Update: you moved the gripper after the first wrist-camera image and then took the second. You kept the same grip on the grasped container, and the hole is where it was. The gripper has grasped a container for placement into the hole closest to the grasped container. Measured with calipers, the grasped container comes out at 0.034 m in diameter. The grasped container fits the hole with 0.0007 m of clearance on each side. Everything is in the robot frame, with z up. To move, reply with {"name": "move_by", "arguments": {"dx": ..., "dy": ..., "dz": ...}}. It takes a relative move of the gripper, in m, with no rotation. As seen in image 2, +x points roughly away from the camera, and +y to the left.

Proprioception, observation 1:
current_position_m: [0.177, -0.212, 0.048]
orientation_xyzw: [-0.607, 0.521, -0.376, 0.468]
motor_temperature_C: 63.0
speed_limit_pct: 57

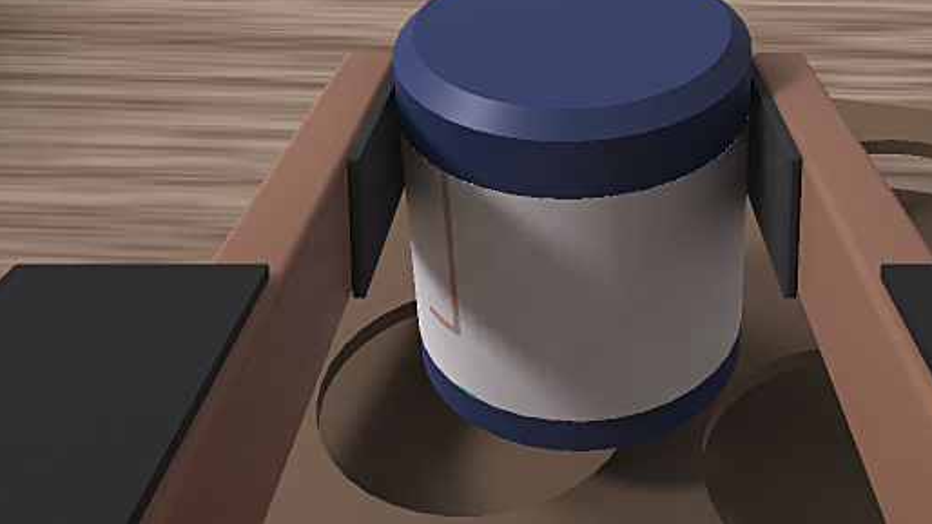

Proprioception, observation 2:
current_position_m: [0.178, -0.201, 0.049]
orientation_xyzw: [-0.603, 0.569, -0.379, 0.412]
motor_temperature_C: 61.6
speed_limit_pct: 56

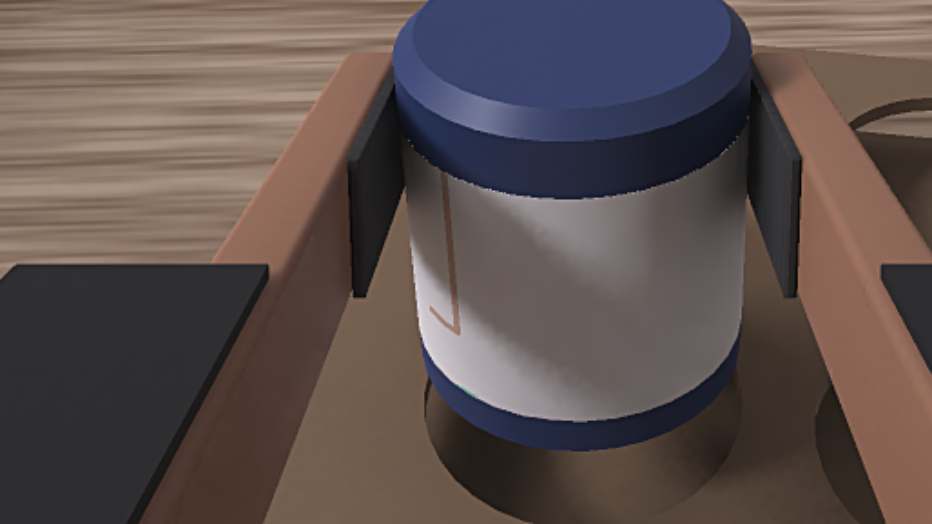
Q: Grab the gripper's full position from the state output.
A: [0.178, -0.201, 0.049]

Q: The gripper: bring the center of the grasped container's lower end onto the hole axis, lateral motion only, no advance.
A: {"name": "move_by", "arguments": {"dx": 0.000, "dy": 0.000, "dz": 0.000}}

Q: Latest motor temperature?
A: 61.6 C

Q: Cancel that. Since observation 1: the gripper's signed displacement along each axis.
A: [0.001, 0.011, 0.001]
